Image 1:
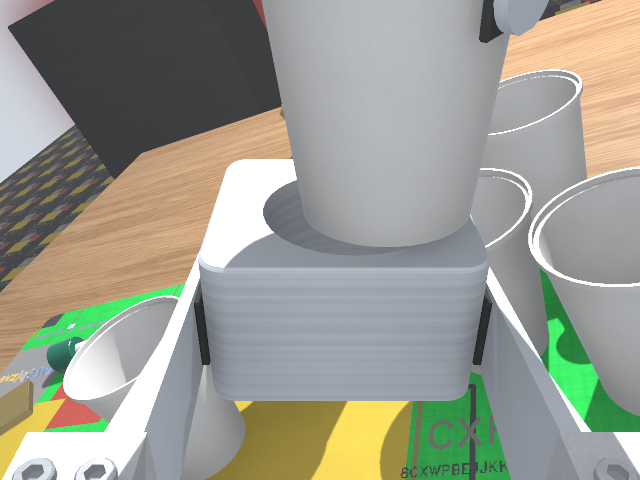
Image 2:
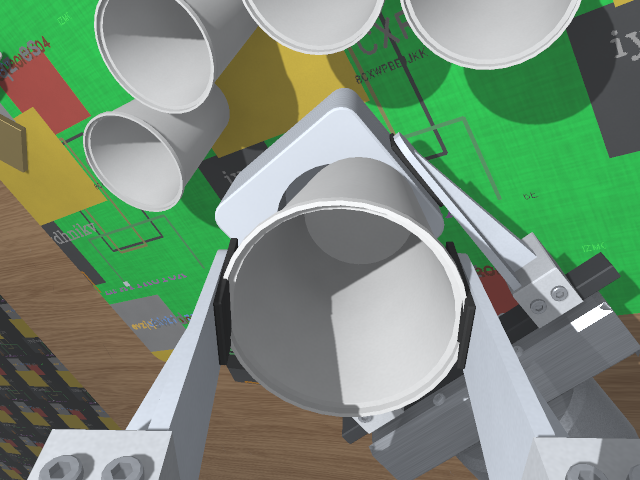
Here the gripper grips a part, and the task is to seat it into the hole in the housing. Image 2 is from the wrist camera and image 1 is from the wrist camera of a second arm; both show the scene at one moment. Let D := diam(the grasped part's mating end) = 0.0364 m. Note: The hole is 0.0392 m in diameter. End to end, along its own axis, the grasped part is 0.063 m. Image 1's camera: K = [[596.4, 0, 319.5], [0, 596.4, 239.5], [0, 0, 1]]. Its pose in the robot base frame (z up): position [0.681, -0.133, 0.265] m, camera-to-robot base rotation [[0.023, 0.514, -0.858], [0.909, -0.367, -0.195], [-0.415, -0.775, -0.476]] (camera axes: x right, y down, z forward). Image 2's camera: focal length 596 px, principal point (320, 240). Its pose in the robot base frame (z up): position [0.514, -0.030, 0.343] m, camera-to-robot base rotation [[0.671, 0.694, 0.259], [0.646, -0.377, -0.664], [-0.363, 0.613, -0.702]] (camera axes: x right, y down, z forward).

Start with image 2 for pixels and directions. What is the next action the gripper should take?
Tilt the part's rear end 3° to the right, pivoting on its tip. Move the part 6.5 mm to the left and 4.1 mm away from the viewer. Then push it straight in.
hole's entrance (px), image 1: (350, 208)
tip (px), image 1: (385, 206)
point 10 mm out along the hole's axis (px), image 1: (352, 167)
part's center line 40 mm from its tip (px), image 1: (387, 14)
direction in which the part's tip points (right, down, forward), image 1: [0.04, 0.88, 0.48]
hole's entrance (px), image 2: (337, 222)
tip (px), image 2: (359, 213)
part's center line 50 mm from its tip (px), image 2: (346, 289)
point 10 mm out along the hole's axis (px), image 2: (336, 235)
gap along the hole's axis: 1.2 mm
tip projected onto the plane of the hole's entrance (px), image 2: (359, 212)
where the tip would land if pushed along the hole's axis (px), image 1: (385, 211)

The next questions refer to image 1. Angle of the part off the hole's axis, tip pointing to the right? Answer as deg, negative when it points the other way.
+3

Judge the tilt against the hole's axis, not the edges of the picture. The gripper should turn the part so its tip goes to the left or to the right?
So the tip goes to the left.
